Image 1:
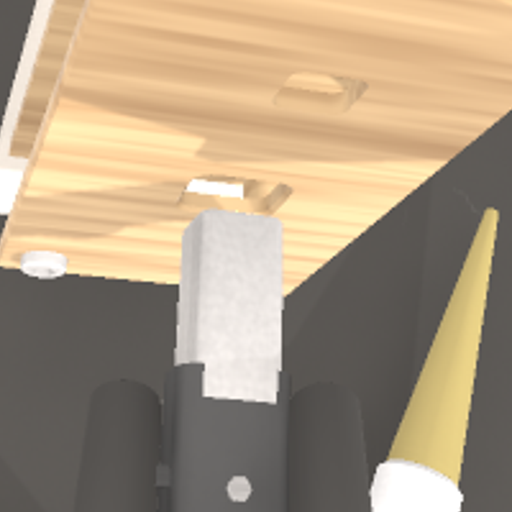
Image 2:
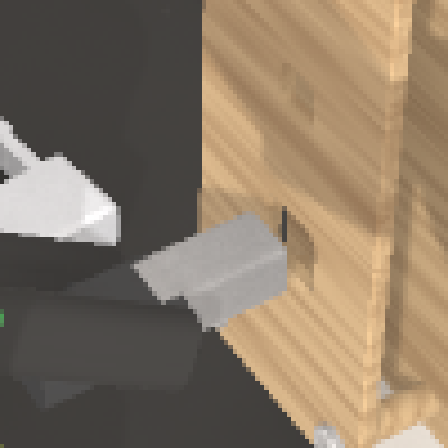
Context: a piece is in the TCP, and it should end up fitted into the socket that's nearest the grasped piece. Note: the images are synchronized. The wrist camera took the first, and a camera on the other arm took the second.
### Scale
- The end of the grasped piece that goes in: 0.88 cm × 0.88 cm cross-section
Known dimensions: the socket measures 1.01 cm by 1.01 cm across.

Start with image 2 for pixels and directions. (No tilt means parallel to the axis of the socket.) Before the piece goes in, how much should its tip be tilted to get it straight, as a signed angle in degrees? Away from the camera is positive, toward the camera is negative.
+2°
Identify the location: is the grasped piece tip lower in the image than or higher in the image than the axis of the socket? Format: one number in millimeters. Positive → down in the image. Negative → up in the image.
0
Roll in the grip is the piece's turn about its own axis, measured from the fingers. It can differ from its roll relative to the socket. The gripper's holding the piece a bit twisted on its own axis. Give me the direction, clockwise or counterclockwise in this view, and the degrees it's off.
Clockwise, 18°
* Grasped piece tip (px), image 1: (232, 225)
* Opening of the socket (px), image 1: (233, 197)
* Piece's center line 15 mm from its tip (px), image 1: (227, 374)
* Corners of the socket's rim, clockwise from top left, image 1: (199, 174), (294, 186), (263, 219), (175, 208)
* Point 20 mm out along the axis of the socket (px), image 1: (230, 394)
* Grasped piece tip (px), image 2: (268, 250)
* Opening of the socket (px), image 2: (289, 244)
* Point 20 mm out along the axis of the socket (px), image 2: (156, 302)
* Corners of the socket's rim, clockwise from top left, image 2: (268, 192), (313, 240), (310, 296), (266, 247)
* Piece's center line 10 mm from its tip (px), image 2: (201, 281)
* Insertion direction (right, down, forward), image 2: [0.89, -0.32, 0.33]
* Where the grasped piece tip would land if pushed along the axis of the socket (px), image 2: (288, 242)
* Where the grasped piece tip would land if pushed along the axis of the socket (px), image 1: (232, 196)
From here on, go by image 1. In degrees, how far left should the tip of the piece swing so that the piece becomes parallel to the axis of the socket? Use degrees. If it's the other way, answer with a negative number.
1
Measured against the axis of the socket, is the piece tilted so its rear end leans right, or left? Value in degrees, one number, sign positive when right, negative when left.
-1
